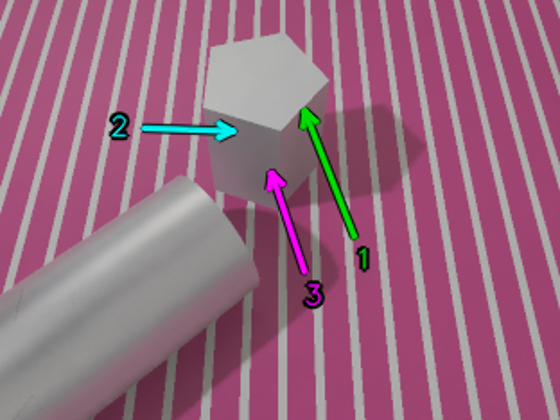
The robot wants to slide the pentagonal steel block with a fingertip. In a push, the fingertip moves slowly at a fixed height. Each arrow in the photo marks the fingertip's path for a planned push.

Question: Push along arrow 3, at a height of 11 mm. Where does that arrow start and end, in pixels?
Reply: From (304, 271) to (271, 172)

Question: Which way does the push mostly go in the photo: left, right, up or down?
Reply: up

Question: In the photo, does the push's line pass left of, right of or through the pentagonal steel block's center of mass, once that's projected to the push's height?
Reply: Through it

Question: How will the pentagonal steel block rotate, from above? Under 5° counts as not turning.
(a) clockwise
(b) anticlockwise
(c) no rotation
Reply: c
